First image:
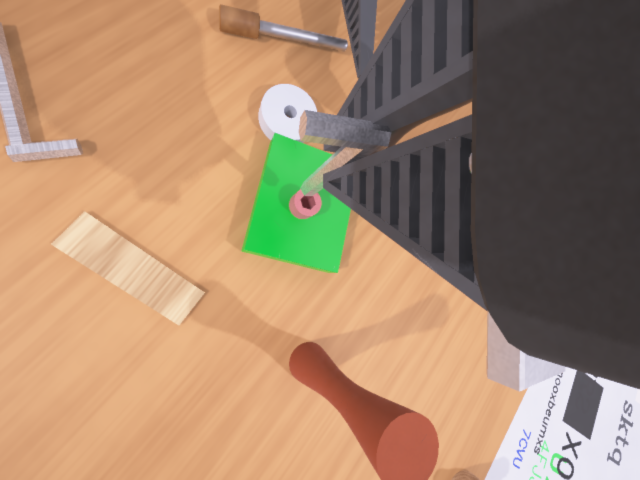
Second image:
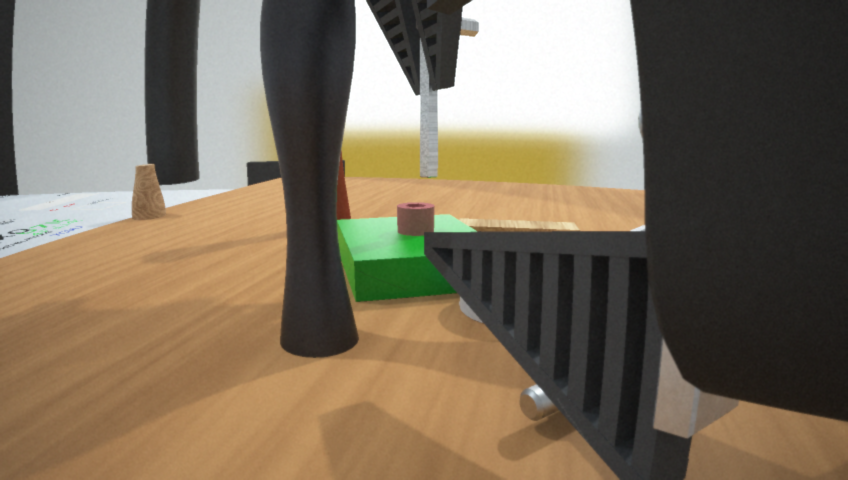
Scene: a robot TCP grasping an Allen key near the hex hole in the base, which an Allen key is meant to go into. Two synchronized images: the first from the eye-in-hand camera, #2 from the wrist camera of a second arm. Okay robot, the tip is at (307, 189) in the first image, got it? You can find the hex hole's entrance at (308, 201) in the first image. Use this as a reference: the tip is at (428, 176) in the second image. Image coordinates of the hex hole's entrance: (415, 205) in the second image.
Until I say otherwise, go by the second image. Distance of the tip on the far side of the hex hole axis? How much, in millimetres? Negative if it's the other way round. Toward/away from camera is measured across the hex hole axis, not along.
-1
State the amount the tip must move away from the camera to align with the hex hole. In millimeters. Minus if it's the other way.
1
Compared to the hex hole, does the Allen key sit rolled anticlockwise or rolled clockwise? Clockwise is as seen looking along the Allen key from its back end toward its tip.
Anticlockwise
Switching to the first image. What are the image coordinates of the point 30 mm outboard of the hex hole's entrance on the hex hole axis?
(331, 185)
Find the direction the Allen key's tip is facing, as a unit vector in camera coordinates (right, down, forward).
[-0.35, 0.10, 0.93]
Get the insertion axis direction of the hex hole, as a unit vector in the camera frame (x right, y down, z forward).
[-0.35, 0.10, 0.93]
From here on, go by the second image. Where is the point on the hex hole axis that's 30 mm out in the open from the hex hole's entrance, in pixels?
(415, 126)
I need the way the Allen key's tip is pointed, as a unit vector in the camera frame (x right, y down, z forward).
[0.00, 0.97, 0.24]
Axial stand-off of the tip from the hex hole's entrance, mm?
11 mm
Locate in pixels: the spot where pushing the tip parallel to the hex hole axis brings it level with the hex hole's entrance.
(428, 206)
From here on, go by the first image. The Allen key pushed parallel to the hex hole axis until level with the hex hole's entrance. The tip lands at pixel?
(300, 194)
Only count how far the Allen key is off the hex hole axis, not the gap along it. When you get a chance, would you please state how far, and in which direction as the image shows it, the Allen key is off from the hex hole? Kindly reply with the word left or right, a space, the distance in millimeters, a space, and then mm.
left 4 mm
